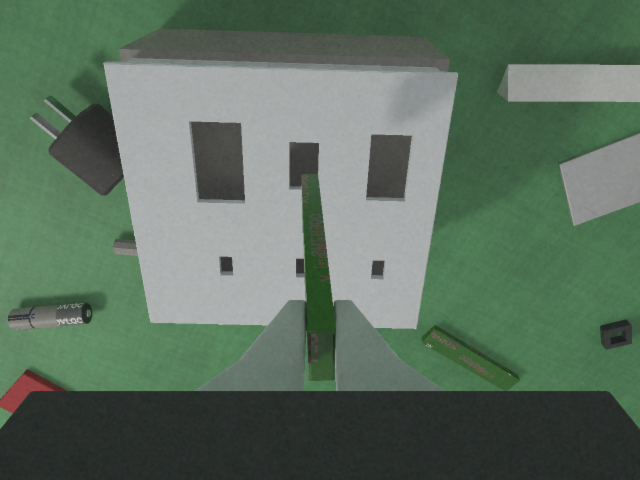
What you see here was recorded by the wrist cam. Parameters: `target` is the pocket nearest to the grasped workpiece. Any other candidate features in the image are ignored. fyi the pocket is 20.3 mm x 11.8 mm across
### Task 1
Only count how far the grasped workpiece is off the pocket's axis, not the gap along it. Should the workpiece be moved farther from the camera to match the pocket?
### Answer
Yes
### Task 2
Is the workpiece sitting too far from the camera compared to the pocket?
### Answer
No
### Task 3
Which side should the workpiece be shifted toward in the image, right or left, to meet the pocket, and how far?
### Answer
Left, 2.8 mm
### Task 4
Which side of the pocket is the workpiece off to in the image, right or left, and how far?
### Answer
Right, 2.8 mm
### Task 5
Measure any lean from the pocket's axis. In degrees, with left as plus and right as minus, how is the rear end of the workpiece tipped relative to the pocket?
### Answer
-3°
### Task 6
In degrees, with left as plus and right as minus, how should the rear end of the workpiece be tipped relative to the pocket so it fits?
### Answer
+3°
